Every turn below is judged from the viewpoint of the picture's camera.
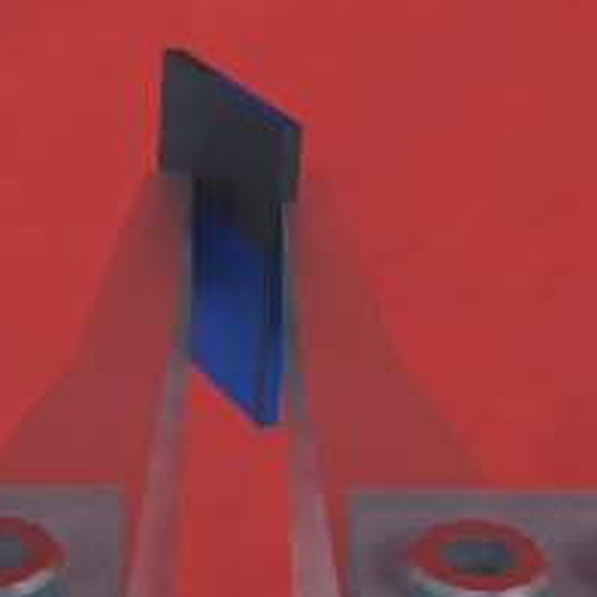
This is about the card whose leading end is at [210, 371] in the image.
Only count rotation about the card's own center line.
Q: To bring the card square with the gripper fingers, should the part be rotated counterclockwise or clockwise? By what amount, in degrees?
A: clockwise, 30 degrees
